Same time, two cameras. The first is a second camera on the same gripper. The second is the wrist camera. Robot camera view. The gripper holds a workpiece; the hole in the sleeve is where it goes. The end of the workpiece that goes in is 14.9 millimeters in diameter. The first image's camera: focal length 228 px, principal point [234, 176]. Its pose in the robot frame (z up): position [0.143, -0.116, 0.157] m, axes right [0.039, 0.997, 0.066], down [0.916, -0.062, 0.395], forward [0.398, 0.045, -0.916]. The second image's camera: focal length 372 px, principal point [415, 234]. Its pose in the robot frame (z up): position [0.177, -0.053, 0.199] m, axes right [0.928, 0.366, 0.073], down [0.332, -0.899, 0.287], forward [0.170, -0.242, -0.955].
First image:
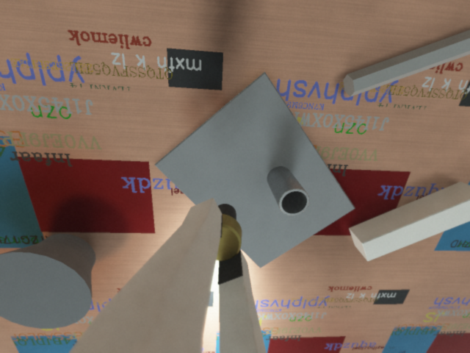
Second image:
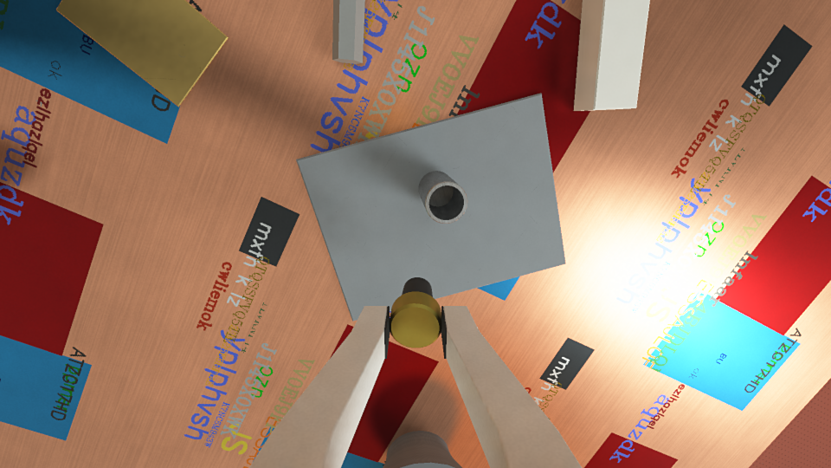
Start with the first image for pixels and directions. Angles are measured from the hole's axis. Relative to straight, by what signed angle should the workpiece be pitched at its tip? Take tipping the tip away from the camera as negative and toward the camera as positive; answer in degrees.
+5.8°
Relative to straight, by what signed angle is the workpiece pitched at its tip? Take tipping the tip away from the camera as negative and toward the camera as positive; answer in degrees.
-5.8°
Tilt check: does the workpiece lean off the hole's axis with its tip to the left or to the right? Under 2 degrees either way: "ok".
Right
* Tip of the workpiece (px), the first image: [225, 213]
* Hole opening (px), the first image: [294, 202]
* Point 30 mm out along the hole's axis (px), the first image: [313, 233]
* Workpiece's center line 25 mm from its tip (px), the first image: [220, 238]
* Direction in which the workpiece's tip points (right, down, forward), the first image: [0.06, -0.33, 0.94]
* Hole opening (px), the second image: [446, 203]
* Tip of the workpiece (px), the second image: [417, 289]
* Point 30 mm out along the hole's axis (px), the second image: [459, 220]
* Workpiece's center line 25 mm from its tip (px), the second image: [415, 321]
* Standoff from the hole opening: 2.7 mm
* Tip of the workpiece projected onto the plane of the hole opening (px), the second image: [417, 287]
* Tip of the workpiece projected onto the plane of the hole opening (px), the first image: [225, 211]
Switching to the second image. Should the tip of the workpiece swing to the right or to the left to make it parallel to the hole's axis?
Left
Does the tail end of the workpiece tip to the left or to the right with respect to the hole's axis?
Left
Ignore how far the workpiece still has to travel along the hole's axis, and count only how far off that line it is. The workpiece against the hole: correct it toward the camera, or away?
toward the camera
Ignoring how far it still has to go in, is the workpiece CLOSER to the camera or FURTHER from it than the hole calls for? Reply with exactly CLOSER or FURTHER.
FURTHER
